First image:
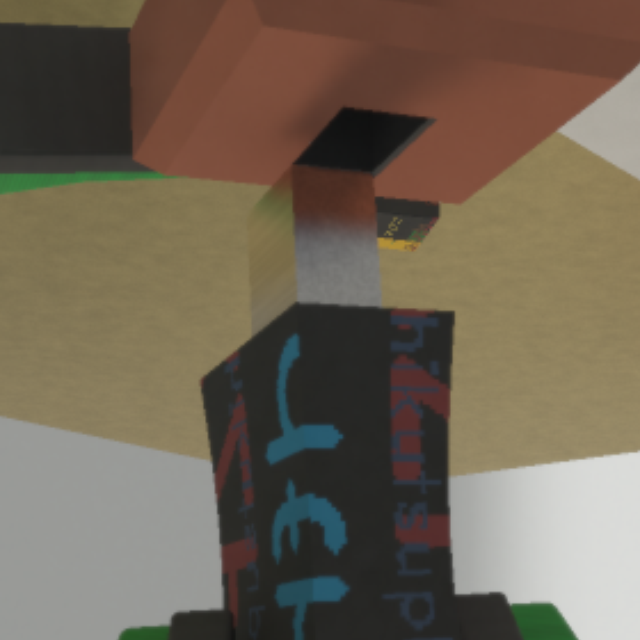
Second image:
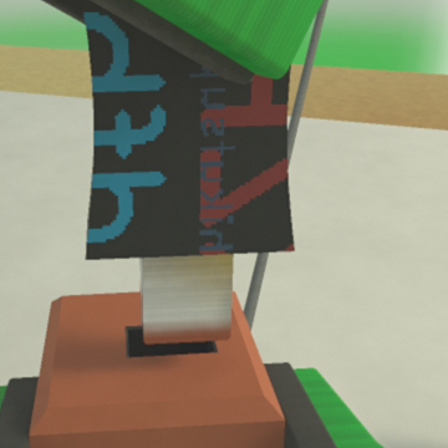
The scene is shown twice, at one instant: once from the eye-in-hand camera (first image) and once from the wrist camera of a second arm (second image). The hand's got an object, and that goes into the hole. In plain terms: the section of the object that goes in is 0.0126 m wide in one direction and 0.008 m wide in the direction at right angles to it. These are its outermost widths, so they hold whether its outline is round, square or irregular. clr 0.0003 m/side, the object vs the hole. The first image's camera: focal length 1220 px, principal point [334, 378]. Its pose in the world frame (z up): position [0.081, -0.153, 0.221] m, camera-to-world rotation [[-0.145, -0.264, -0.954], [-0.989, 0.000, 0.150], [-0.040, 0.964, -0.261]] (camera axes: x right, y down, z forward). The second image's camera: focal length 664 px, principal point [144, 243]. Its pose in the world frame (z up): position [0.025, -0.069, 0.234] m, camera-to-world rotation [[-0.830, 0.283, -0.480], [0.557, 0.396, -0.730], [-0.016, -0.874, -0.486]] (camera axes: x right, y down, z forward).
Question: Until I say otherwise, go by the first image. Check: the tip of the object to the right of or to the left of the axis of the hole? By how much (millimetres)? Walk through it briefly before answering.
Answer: Tip at [307, 192], hole at [360, 144]
Gap along the axis ≈ 4.7 mm
Pushed straight in, it lands at [304, 146]
Its miss has a component of 55.4 px left
Scale that way ≈ 10.49 px/mm
Offset = 55.4 / 10.49 = 5.3 mm
Final answer: 5.3 mm left
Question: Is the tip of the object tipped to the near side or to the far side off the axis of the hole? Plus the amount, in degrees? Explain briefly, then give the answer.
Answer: Tip at [307, 192]
30 mm back along its center line: [324, 510]
If it were straight, that would be at [327, 509]
The difference has a component of 0.6 px to the far side
At about 1.46 px/mm, that's 0.6 / 1.46 = 0.4 mm
Its tail end leans asin(0.4 / 30) = 1° that way, so its tip points to the near side
Final answer: 1° to the near side
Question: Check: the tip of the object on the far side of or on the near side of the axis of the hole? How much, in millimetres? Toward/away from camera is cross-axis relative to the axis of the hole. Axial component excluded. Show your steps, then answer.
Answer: The first image: tip at [307, 192], hole at [360, 144]
The second image: tip at [184, 328], hole at [169, 338]
Let g be the gap along the axis, d the offset away from the first image's camera, and s the offset to the right in the first image
s ≈ -5.3 mm
In the first image it looks 4.0 mm out along the axis: 0.91 g + 0.41 d + 0.01 s = 4.0
In the second image it looks 2.2 mm across the axis (right is positive): 0.88 d - 0.47 s = 2.2
Solving: g = 4.6 mm, d = -0.3 mm
Final answer: 0.3 mm to the near side
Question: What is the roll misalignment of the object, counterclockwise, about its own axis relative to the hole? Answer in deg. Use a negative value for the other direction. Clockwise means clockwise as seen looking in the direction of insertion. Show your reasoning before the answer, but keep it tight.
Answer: Across its tip, its midline runs from [269, 189] to [344, 196]
Matched to the hole, that would run from [269, 188] to [344, 196]
So it's rolled about 1° counterclockwise
Final answer: 1
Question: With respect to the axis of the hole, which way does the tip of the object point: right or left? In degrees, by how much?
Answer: 0°
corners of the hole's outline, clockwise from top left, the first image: [345, 109], [432, 120], [373, 175], [293, 167]
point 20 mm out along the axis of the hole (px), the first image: [374, 346]
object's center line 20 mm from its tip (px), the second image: [184, 203]
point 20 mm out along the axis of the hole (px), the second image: [167, 222]
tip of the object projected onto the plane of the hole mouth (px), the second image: [184, 355]
